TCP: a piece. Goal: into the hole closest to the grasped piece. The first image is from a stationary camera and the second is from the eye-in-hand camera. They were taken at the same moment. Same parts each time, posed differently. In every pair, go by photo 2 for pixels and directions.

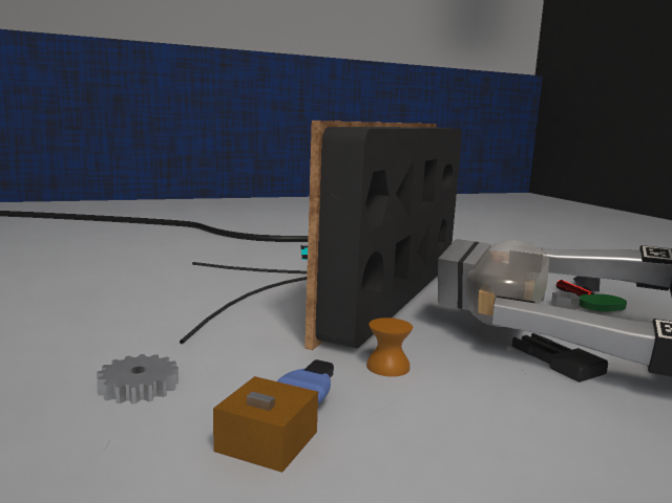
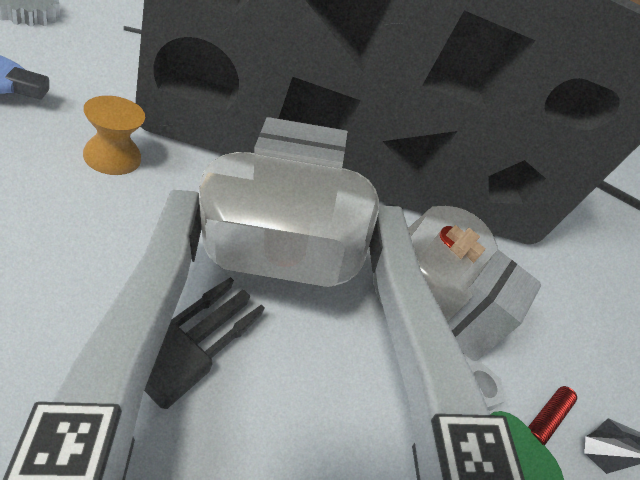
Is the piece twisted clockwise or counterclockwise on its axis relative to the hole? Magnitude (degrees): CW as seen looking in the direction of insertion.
13° counterclockwise
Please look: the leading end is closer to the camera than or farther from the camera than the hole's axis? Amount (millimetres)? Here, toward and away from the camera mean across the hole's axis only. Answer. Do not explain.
0.9 mm closer
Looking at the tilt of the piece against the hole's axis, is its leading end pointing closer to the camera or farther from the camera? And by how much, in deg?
2° farther

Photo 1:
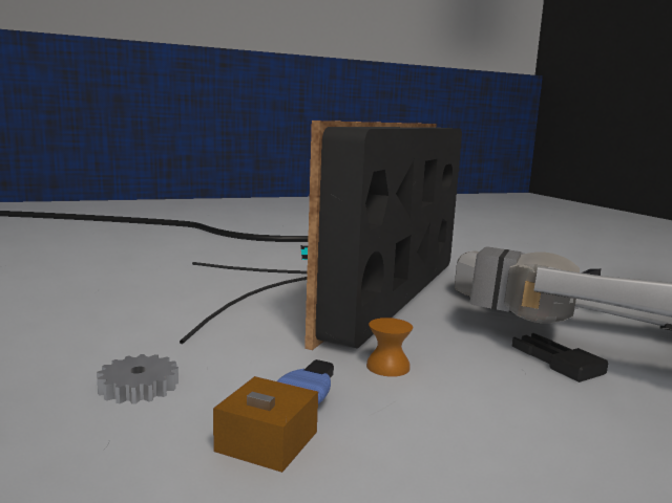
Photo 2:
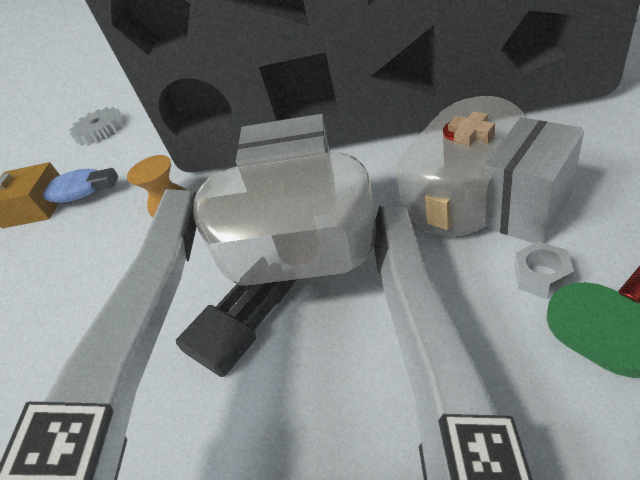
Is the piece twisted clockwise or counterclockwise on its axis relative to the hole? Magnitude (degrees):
3° clockwise
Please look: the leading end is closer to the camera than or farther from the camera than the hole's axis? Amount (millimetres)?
0.8 mm farther
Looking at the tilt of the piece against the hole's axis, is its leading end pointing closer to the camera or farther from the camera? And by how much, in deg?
1° closer

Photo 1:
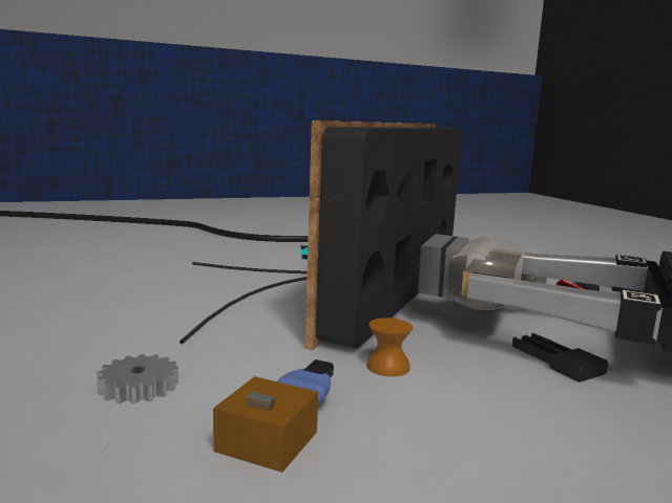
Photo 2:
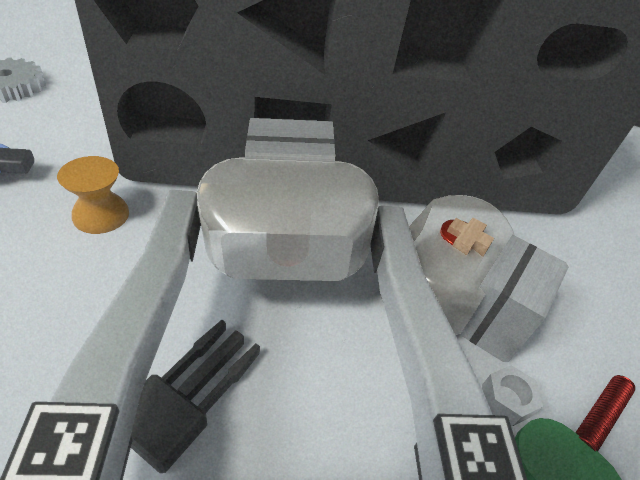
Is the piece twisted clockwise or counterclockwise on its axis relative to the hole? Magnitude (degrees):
3° counterclockwise
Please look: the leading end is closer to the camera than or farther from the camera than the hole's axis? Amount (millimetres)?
1.9 mm closer
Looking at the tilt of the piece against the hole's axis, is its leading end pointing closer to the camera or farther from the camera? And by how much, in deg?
0°

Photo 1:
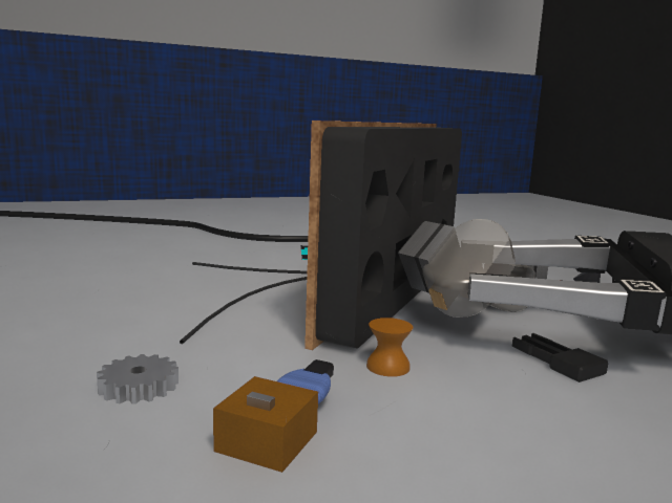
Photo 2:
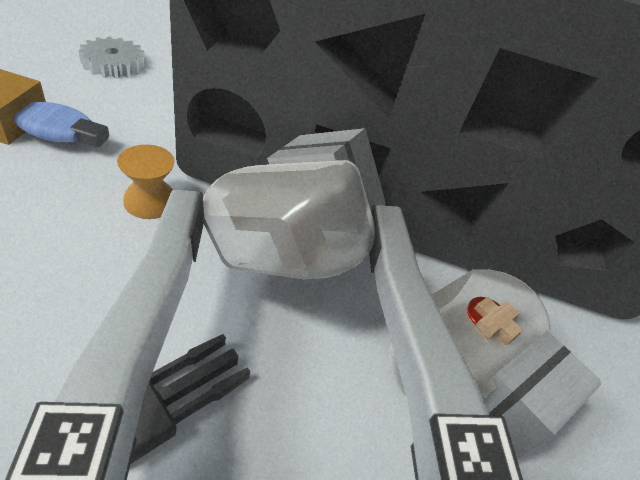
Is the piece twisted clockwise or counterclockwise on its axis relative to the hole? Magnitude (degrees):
34° counterclockwise
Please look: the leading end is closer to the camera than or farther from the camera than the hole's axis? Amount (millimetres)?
6.6 mm closer
